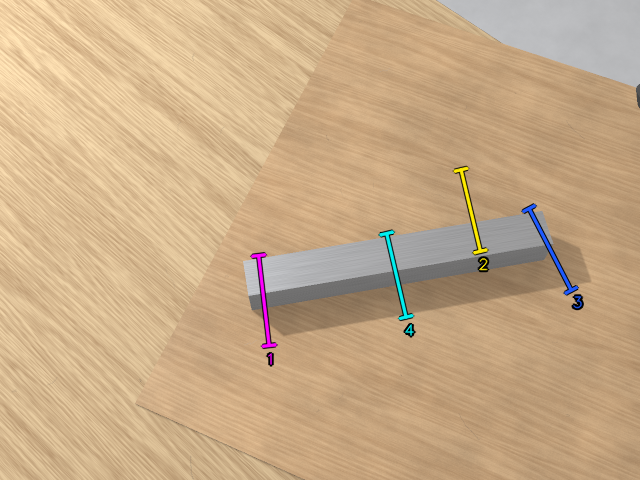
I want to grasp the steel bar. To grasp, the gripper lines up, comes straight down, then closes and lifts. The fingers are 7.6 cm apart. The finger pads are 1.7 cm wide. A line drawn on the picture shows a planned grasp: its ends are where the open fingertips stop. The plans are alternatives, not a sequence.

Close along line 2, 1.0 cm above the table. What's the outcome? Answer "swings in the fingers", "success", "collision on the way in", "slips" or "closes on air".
collision on the way in

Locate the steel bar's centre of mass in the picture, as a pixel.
(397, 260)

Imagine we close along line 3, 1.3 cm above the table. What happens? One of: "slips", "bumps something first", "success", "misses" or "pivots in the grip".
pivots in the grip
